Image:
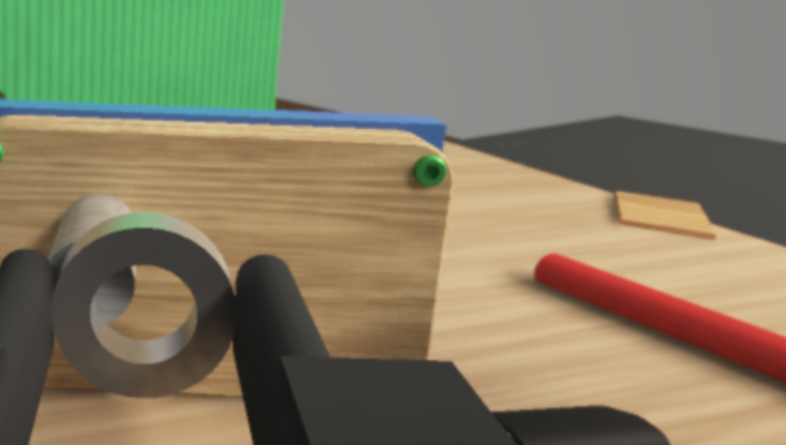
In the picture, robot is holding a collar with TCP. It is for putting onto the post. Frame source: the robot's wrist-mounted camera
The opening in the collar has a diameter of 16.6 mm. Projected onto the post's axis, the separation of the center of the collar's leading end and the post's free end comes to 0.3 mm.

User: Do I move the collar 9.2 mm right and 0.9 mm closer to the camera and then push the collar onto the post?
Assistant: Not yet. That move goes the wrong way. Move the collar 9.2 mm left and 0.9 mm closer to the camera. Then push it straight on.

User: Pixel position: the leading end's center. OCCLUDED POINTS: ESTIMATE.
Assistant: [144, 294]

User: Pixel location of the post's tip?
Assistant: [88, 284]

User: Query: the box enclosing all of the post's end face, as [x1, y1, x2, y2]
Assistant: [43, 240, 134, 326]

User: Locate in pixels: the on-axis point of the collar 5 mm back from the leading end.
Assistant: [143, 308]

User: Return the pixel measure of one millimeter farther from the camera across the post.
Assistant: 5.6

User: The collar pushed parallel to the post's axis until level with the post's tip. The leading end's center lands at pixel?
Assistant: [144, 293]
